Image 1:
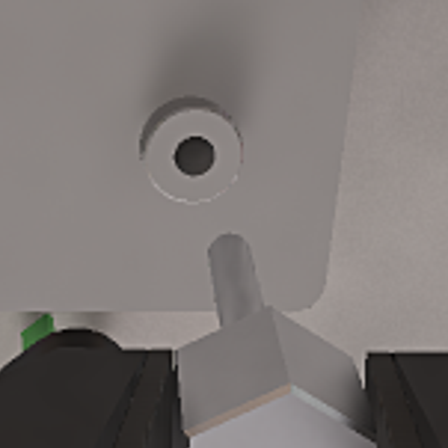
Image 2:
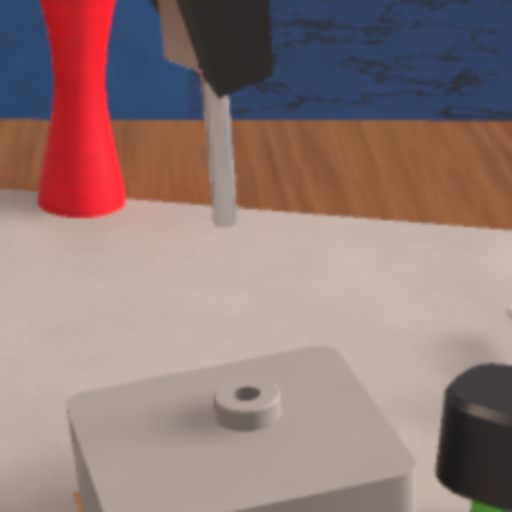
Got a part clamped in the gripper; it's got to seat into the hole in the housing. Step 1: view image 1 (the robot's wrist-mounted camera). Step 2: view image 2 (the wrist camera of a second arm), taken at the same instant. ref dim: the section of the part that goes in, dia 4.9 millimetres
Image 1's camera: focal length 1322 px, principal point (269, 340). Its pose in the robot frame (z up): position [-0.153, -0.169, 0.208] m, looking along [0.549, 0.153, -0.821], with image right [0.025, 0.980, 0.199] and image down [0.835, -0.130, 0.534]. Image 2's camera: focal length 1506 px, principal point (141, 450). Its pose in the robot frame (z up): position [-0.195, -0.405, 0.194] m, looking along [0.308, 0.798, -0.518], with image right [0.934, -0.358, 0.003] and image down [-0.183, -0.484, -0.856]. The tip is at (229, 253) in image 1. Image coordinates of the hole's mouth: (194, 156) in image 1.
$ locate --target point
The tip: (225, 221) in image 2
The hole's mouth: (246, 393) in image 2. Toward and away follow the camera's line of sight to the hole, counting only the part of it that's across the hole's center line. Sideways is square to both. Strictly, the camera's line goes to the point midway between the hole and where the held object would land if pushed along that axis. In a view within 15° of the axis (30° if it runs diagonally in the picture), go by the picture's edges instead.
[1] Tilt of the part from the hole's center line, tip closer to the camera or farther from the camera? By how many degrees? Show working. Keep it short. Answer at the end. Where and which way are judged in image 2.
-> Tip at (225, 221)
20 mm back along its center line: (218, 130)
If it were straight, that would be at (217, 125)
The difference has a component of 4.4 px closer to the camera
At about 1.88 px/mm, that's 4.4 / 1.88 = 2.3 mm
Its rear end leans asin(2.3 / 20) = 7° that way, so its tip points farther from the camera
Final answer: Farther, 7°
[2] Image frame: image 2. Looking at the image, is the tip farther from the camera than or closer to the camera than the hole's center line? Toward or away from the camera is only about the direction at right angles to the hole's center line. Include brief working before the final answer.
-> Image 2: tip at (225, 221), hole at (246, 393)
Image 1: tip at (229, 253), hole at (194, 156)
Let g be the gap along the axis, d the offset away from image 2's camera, and s the offset to the right in image 2
s ≈ -1.6 mm
In image 2 it looks 34.6 mm out along the axis: 0.86 g + 0.51 d = 34.6
In image 1 it looks -1.5 mm across the axis (right is positive): 0.73 d - 0.69 s = -1.5
Solving: g = 42.3 mm, d = -3.6 mm
Final answer: Closer
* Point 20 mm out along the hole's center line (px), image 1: (219, 205)
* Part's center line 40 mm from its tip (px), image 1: (263, 417)
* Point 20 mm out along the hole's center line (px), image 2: (240, 311)
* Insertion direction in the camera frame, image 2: [0.10, 0.84, 0.53]
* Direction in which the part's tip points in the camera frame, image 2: [0.10, 0.77, 0.63]
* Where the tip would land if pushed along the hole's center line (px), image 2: (239, 402)
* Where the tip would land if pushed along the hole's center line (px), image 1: (174, 139)
